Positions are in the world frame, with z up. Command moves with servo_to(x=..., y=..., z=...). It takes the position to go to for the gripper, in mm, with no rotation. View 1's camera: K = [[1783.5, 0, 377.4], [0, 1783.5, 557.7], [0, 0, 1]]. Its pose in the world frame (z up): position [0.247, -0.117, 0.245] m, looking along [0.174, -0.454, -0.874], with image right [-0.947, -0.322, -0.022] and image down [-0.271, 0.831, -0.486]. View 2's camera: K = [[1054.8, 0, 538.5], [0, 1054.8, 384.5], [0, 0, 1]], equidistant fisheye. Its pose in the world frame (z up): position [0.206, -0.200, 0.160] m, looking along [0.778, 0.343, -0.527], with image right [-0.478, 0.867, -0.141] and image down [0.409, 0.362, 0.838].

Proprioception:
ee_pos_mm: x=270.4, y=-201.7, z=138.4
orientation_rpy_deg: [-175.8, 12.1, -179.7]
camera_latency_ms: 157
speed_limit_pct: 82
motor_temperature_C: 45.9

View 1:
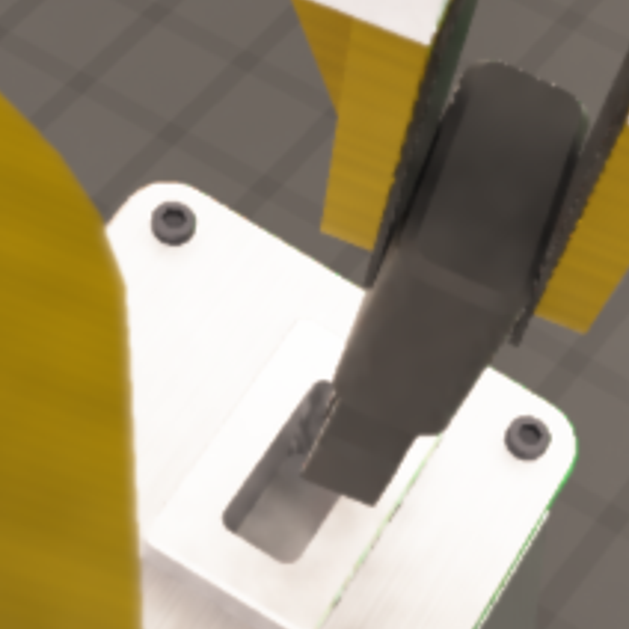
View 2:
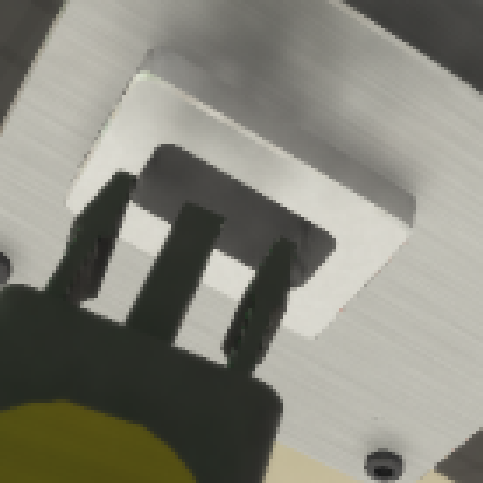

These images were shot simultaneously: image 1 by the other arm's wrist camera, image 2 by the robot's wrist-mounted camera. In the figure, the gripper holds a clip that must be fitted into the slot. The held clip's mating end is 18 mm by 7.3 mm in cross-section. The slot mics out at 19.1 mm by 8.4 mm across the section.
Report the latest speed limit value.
82%
